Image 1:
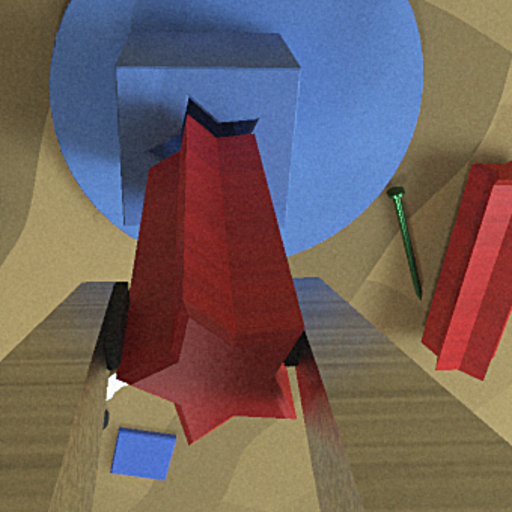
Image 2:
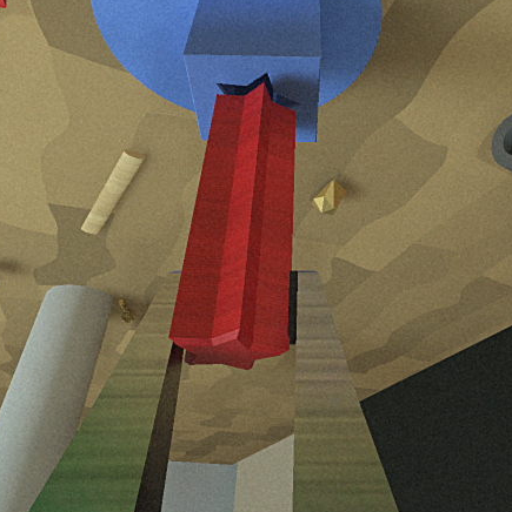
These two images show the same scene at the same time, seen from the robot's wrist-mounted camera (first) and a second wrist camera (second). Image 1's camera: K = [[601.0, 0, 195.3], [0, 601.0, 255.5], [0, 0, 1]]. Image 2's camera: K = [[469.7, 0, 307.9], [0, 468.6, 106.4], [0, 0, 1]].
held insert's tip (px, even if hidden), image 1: (206, 165)
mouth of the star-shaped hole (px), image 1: (206, 153)
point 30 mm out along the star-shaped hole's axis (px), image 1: (209, 213)
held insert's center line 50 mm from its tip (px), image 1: (213, 293)
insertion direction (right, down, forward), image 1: [0.00, -0.51, 0.86]
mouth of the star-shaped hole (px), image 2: (255, 103)
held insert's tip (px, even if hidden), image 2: (254, 109)
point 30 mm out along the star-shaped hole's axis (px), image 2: (246, 182)
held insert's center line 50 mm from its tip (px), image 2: (236, 264)
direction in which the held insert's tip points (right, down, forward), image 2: [0.00, -0.72, 0.70]
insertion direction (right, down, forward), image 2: [0.00, -0.72, 0.70]
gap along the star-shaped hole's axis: 4 mm
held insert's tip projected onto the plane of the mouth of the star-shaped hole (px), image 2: (255, 100)
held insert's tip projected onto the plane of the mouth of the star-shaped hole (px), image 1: (206, 158)
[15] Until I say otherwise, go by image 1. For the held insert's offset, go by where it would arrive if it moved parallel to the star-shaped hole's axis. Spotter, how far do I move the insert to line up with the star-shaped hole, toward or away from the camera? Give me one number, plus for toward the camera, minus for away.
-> +1 mm
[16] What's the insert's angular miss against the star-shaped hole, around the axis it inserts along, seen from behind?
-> 2 degrees counterclockwise
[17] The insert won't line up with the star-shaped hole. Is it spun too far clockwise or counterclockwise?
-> It's spun 2° too far counterclockwise.
